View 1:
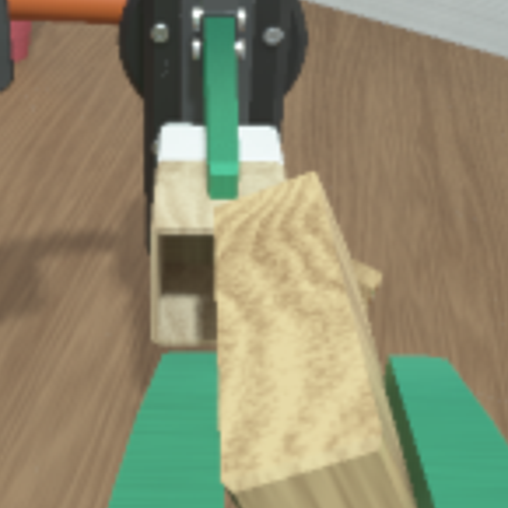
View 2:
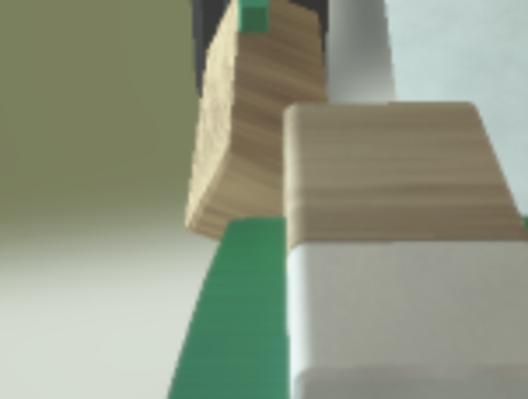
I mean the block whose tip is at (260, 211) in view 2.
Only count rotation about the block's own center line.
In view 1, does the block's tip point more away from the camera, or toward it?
Away

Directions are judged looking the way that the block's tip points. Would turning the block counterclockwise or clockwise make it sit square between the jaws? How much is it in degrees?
Clockwise, 24°
